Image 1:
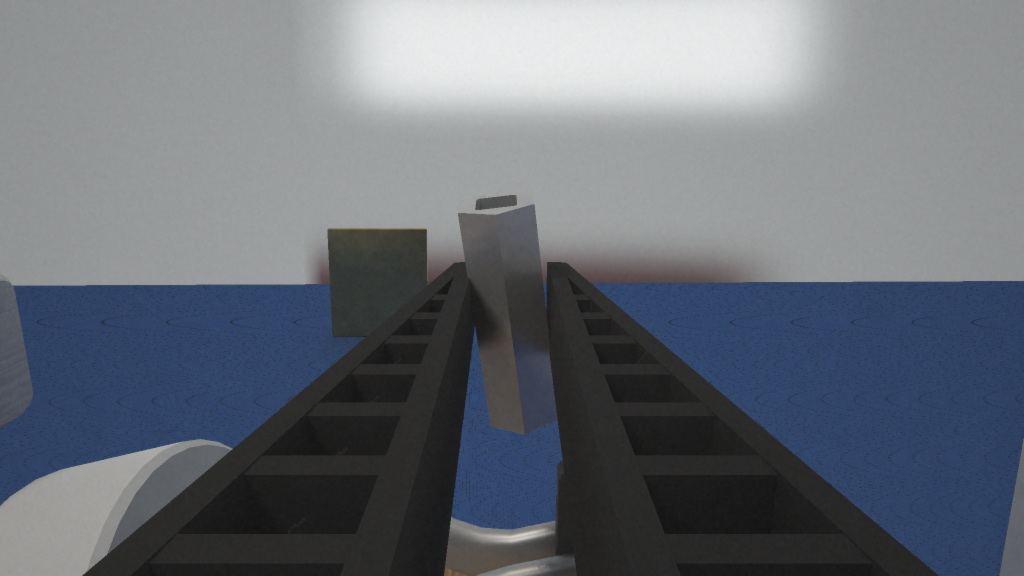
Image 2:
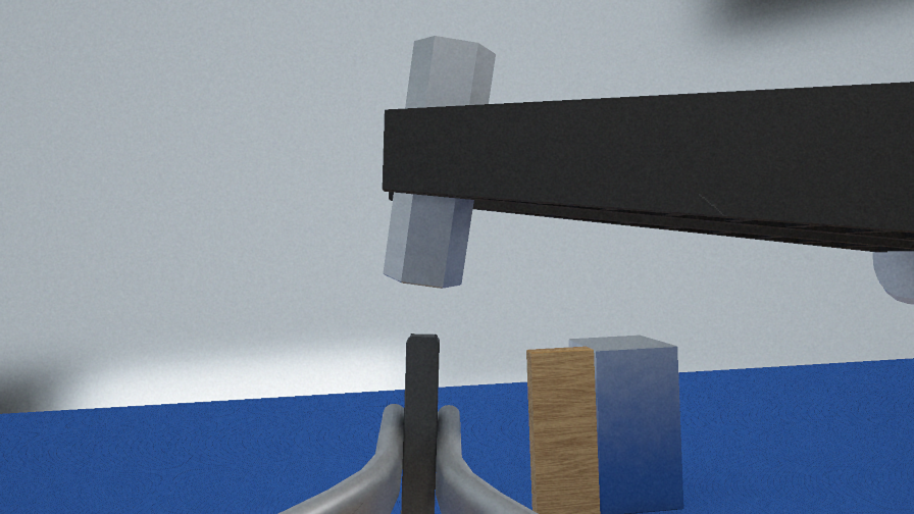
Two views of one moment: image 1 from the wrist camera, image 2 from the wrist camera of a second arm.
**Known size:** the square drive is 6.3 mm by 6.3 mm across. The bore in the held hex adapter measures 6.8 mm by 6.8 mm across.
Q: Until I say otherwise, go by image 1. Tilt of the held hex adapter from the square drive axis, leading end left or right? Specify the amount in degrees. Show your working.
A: Leading end at [523, 413]
30 mm back along its center line: [504, 262]
If it were straight, that would be at [524, 255]
The difference has a component of 19.5 px left
At about 5.85 px/mm, that's 19.5 / 5.85 = 3.3 mm
Its rear end leans asin(3.3 / 30) = 6° that way, so its leading end points right
Final answer: Right, 6°
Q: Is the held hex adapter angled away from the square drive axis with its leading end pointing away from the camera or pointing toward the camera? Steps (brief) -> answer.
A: If it were straight, the held hex adapter would be seen about 63° from end-on
It's seen about 57° from end-on
Its rear end leans 63 - 57 = 6° toward the camera, so its leading end points away from the camera
Final answer: Away
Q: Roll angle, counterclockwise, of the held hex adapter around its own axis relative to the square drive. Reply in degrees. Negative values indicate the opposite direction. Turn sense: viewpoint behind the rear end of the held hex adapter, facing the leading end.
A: 1
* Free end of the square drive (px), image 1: [574, 467]
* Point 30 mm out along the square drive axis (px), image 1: [578, 317]
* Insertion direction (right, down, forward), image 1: [0.00, 0.96, 0.28]
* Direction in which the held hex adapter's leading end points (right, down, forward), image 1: [0.12, 0.92, 0.38]
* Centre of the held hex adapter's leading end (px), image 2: [422, 280]
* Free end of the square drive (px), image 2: [423, 335]
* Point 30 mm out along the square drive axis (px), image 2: [428, 180]
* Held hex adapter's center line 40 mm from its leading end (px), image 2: [454, 51]
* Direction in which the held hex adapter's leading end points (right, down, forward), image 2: [-0.14, 0.98, 0.11]
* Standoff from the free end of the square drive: 11.1 mm
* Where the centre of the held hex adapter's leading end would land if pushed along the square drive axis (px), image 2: [420, 342]
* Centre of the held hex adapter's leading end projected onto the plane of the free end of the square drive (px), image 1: [523, 466]
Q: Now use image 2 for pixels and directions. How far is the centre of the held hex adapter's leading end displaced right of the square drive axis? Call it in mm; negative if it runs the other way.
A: -0.5
